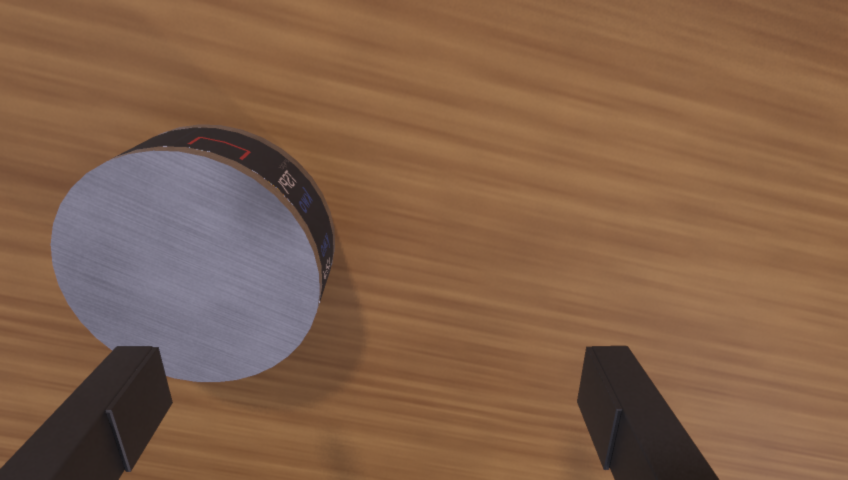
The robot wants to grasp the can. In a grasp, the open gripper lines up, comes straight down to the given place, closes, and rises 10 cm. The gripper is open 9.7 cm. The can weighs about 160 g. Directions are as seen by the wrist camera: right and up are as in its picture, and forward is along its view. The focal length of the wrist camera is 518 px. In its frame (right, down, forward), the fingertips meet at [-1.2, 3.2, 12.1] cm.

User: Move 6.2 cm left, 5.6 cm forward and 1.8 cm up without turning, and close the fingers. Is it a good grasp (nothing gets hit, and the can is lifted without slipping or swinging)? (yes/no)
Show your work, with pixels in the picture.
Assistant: Open fingertips: [65, 278] and [350, 279]
Their height above the table: 2.7 cm
Way in: clear.
The fingers overlap it by 0.8 cm from their tips.
Width at the pads: 8.4 cm
Once gripped, the pads press on it head-on.
Weight: about 160 g
Center of mass: [208, 254], 0.4 cm horizontally from the middle of where it's gripped
The pads can hold that.
Answer: yes

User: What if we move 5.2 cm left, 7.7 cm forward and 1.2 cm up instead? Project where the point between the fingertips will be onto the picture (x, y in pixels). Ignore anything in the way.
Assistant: [258, 290]
